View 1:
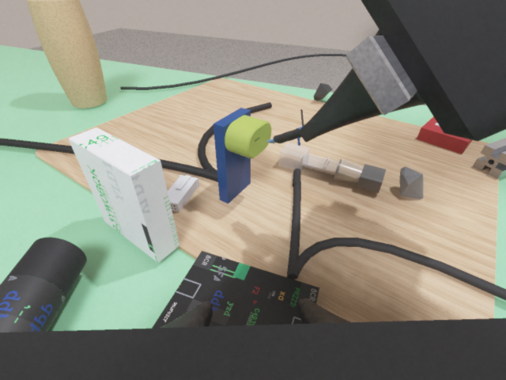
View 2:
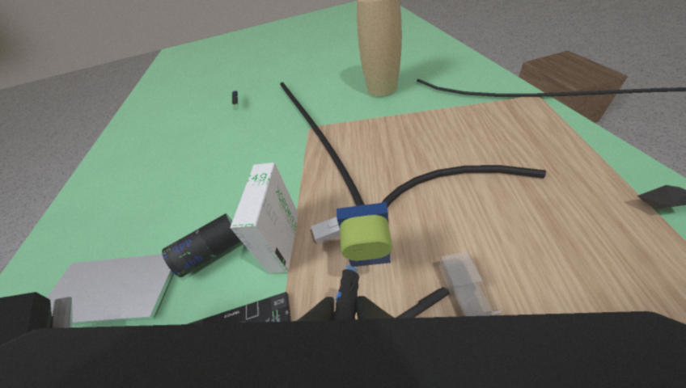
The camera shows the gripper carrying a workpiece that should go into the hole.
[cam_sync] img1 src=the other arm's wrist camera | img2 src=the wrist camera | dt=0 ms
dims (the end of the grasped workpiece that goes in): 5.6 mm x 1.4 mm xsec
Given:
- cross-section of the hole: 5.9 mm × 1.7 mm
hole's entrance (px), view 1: [257, 139]
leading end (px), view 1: [270, 141]
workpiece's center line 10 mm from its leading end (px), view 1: [284, 137]
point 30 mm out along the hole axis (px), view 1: [304, 155]
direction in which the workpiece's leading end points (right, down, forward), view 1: [-0.68, 0.10, 0.73]
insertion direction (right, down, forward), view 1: [-0.84, -0.34, 0.42]
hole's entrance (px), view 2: [358, 250]
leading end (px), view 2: [351, 267]
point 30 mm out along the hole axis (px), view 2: [364, 309]
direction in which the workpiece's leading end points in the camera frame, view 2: [0.11, -0.27, 0.96]
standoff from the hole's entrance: 11.2 mm
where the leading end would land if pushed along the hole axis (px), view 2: [350, 247]
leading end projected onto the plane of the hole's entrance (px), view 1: [253, 136]
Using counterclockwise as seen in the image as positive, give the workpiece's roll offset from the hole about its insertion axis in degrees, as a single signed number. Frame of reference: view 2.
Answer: -30.6
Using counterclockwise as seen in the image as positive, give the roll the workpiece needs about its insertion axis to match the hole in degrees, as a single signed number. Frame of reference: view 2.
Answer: 30.6
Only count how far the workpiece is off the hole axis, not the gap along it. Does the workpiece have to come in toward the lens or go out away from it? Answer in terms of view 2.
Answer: out
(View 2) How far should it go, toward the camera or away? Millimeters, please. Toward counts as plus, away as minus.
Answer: -3.6 mm
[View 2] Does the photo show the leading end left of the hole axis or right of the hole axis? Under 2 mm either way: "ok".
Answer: left
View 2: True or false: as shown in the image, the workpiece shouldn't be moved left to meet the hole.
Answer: True
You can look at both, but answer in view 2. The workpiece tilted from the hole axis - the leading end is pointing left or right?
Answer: right
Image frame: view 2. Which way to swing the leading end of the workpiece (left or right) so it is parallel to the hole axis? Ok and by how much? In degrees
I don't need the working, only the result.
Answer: 5.9° left
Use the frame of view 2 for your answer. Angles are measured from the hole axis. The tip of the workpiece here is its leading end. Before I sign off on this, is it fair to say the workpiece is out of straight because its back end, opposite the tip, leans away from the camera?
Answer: No
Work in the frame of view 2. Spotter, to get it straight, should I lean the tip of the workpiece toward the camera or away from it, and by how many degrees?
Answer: Toward the camera, 32.6°
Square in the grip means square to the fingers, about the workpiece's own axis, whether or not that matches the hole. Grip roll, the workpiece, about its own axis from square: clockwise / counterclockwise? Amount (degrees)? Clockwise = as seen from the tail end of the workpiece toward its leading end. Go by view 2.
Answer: 24.3° clockwise
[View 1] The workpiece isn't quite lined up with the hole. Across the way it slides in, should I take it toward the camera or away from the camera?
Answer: away
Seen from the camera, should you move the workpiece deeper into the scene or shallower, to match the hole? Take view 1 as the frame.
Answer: Deeper
